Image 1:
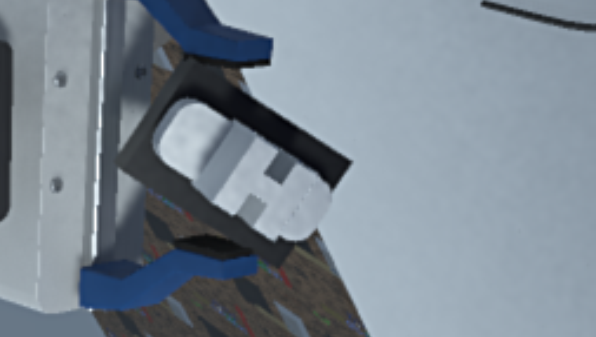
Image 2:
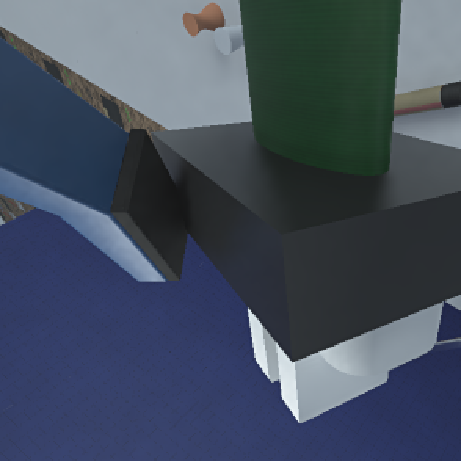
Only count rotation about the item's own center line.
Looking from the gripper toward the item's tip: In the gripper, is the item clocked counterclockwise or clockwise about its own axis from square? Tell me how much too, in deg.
31° counterclockwise
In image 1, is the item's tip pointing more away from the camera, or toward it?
Toward
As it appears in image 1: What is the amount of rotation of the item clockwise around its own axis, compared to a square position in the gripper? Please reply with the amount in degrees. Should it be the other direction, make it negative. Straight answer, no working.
31
